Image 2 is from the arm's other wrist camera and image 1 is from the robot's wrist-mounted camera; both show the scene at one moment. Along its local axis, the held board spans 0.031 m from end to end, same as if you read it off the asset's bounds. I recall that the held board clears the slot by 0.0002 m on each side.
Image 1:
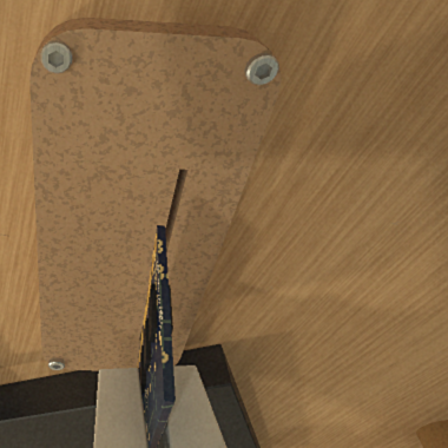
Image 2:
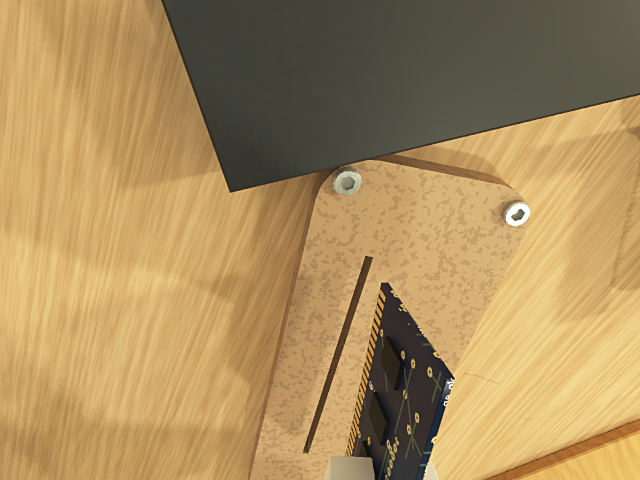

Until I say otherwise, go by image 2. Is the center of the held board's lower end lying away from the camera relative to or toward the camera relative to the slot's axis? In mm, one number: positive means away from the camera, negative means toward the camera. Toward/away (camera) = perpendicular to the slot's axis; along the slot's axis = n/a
2
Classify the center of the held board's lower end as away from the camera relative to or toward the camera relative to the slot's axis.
Away
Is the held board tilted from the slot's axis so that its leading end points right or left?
Left
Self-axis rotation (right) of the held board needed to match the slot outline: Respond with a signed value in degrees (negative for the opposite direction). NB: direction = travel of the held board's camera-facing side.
4.3
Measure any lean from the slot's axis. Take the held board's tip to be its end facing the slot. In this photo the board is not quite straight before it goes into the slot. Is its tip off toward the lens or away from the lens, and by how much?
Away from the lens, 5.3°
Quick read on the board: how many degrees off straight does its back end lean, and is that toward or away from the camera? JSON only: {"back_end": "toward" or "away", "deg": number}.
{"back_end": "toward", "deg": 5.3}
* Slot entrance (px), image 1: (158, 271)
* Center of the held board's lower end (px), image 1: (147, 313)
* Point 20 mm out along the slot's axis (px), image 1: (169, 336)
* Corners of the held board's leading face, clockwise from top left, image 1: (156, 229), (164, 229), (142, 364), (137, 363)
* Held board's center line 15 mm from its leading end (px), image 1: (148, 374)
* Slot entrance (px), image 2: (332, 369)
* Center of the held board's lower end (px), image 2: (356, 413)
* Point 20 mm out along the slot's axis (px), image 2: (341, 434)
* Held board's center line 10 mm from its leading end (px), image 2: (368, 446)
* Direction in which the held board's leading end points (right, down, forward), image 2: [-0.18, -0.38, 0.91]
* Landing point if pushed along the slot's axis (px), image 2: (349, 371)
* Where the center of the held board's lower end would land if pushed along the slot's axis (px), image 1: (142, 270)
